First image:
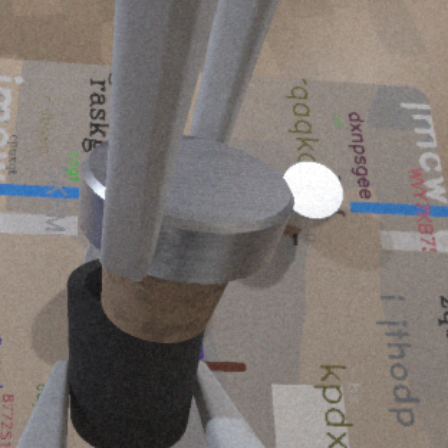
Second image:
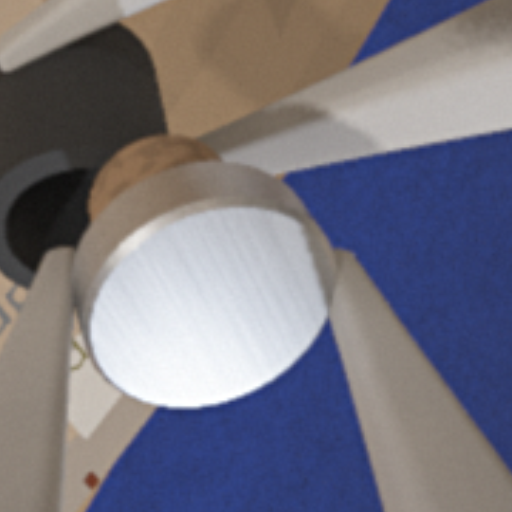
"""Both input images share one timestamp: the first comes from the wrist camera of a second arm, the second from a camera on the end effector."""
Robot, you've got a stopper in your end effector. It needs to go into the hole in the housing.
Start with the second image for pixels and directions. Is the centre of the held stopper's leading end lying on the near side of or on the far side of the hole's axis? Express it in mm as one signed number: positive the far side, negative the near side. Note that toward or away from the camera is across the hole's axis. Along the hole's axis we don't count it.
-6.5
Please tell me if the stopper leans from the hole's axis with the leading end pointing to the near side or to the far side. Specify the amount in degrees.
8° to the far side
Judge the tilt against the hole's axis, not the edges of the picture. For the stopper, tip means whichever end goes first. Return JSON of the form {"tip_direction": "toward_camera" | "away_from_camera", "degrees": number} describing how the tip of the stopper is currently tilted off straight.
{"tip_direction": "away_from_camera", "degrees": 8}
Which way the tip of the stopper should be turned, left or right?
It should be turned to the right.
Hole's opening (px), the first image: [138, 283]
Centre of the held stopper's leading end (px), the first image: [155, 304]
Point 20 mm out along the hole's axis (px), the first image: [145, 198]
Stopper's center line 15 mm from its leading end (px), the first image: [171, 242]
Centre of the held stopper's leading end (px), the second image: [160, 198]
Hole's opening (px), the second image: [83, 228]
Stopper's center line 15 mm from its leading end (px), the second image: [186, 254]
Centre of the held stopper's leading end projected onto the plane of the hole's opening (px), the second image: [158, 189]
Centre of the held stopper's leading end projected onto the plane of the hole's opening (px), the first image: [154, 314]
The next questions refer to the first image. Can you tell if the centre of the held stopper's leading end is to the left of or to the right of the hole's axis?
Right
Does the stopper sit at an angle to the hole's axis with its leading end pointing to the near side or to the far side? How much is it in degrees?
9° to the far side
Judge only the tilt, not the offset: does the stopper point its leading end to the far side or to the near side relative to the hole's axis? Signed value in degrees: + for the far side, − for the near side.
9
